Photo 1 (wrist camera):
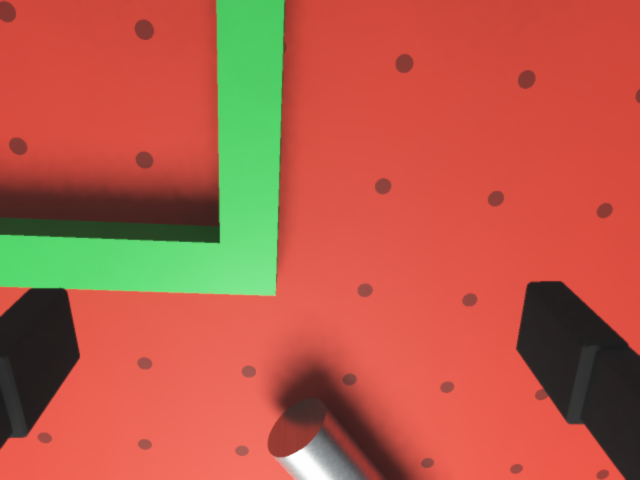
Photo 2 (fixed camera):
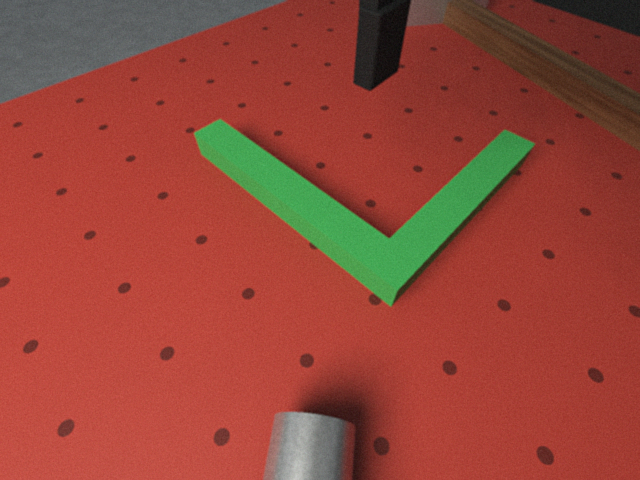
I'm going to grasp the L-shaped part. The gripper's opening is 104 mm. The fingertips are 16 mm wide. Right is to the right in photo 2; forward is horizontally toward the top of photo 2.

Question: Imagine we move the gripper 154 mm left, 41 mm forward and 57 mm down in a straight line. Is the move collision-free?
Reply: Yes.
